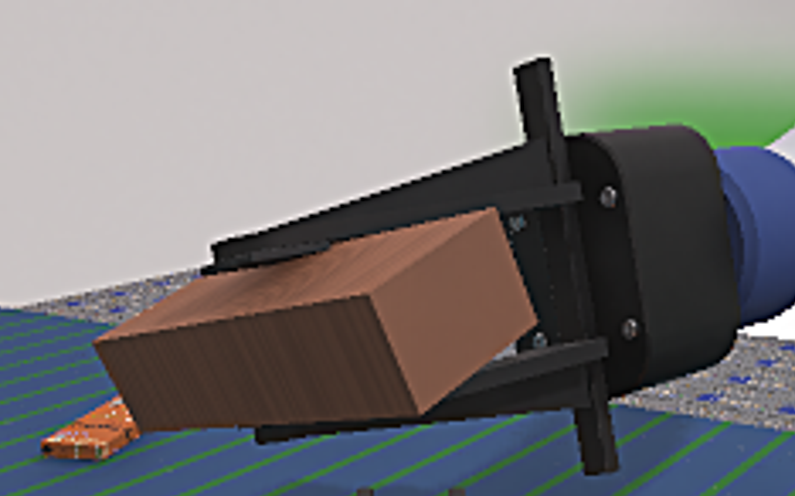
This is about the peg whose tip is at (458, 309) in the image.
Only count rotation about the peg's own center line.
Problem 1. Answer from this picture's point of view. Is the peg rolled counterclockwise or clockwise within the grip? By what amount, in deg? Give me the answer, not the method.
Counterclockwise, 17°
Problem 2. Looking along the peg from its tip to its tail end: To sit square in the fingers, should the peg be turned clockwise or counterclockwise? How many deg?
Clockwise, 17°
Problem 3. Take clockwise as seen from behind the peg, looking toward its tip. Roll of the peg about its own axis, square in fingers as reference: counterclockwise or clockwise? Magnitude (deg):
Clockwise, 17°
